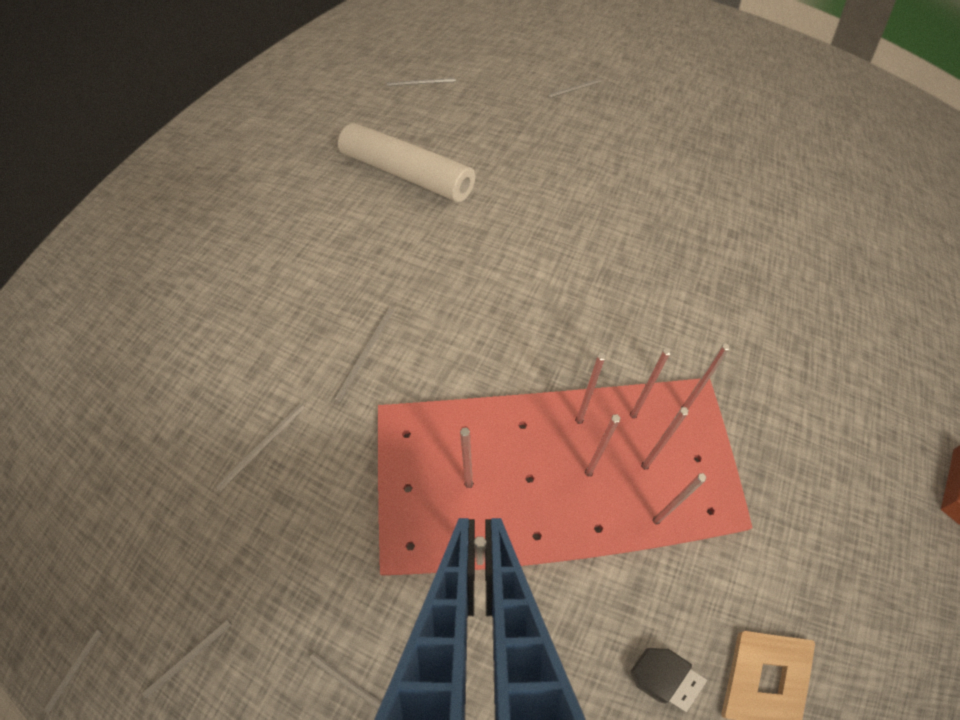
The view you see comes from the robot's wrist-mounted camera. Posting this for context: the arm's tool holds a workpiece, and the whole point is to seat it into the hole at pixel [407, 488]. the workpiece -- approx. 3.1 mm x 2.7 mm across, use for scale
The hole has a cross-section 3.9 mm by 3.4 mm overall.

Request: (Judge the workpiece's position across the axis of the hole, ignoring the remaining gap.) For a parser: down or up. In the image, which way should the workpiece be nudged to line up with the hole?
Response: up
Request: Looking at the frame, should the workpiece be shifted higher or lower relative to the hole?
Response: Higher
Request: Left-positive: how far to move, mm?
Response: 28.0 mm
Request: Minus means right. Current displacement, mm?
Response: -28.0 mm
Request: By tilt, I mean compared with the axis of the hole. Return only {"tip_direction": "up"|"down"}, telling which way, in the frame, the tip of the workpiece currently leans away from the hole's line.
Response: {"tip_direction": "up"}
